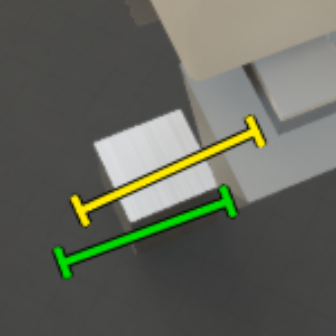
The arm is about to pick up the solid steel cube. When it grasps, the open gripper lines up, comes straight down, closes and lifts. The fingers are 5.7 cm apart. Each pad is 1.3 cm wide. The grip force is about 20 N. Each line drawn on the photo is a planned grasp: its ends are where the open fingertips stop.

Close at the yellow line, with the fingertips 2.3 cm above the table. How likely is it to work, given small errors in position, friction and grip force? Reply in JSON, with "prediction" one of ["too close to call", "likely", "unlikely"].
{"prediction": "likely"}
